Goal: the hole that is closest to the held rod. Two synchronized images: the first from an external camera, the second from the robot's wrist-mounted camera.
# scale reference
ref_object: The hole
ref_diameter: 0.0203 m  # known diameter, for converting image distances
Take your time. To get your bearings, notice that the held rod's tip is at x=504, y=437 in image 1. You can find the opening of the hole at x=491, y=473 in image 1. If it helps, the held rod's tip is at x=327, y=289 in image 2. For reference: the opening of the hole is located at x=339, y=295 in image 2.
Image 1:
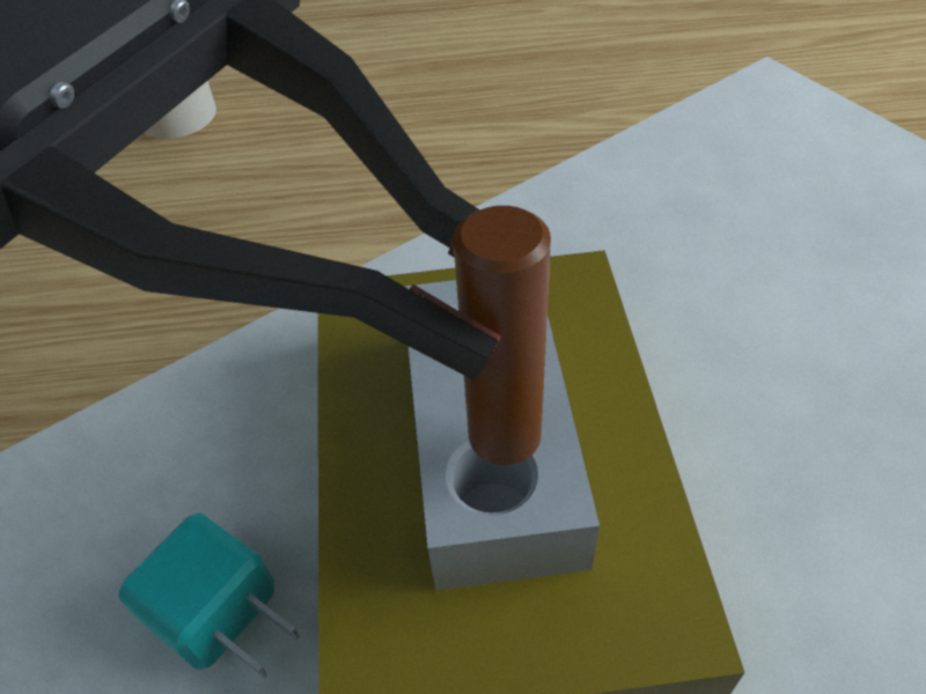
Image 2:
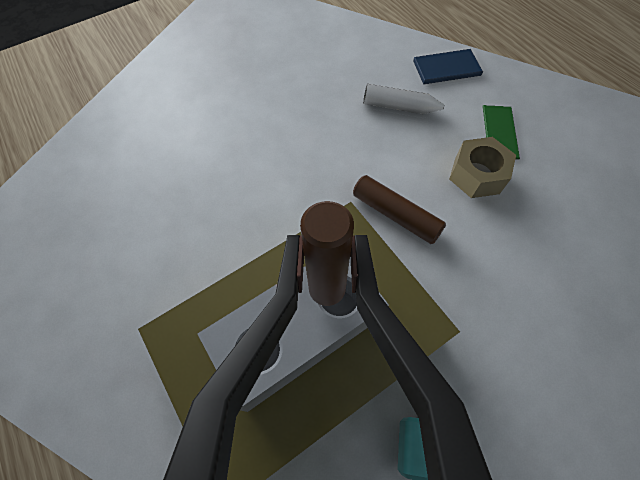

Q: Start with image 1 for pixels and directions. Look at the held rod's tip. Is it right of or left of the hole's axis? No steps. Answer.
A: right
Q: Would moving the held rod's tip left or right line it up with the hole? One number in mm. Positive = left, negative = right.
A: 3.5
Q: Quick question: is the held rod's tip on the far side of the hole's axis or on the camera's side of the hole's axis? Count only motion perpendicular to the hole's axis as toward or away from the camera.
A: far side
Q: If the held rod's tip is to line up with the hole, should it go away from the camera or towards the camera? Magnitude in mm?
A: towards, 5.2 mm
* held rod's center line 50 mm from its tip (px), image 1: x=502, y=300
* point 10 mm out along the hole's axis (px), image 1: x=490, y=452
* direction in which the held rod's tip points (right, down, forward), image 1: [0.05, 0.64, 0.77]
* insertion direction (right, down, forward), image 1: [0.05, 0.64, 0.77]
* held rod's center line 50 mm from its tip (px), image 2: x=327, y=245
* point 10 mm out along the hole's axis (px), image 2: x=339, y=289
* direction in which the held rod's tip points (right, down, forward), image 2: [0.02, 0.44, 0.90]
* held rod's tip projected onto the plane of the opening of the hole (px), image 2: x=327, y=294
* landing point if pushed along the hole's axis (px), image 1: x=505, y=455
